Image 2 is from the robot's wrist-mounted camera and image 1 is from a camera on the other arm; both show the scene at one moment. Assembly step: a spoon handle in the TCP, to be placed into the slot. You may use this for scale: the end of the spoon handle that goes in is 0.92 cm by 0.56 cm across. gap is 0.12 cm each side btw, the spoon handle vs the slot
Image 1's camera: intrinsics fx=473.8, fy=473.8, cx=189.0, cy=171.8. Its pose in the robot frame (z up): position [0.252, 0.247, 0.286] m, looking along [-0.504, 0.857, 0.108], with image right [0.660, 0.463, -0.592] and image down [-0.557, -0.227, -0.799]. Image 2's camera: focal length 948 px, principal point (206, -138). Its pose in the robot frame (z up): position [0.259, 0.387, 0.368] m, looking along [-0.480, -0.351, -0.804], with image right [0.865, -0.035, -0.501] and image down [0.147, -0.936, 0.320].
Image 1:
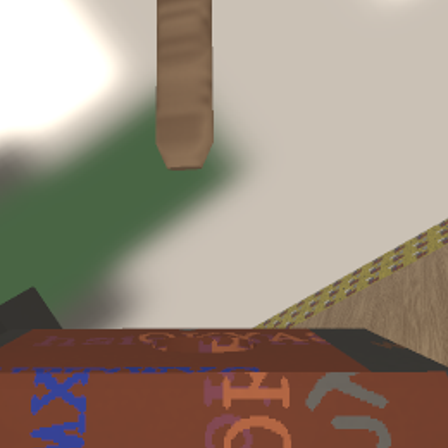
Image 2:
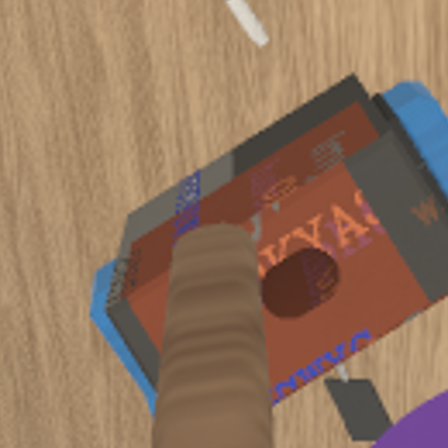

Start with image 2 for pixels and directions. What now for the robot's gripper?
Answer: Turn the spoon handle 22° anticlockwise, as seen from its rear end. Shift the spoon handle 9.9 mm to the right and 16.0 mm further from the camera. Then push it straight in.

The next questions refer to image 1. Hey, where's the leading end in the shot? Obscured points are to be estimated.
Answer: (184, 168)

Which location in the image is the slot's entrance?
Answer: (203, 343)

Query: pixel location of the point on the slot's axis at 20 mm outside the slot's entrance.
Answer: (202, 161)

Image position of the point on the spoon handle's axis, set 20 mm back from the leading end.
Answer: (184, 45)

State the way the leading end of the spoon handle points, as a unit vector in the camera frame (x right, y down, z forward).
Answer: [0.01, 0.99, -0.15]

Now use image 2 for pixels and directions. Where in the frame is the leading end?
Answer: (214, 239)

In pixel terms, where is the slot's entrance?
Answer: (299, 283)

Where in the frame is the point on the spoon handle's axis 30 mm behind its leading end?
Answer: (213, 384)

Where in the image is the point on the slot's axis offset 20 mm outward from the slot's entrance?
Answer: (315, 359)

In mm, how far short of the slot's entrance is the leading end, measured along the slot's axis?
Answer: 22.3 mm

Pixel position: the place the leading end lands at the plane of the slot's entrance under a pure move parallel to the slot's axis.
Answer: (214, 175)

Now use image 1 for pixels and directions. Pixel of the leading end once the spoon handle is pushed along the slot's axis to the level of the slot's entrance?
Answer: (184, 318)
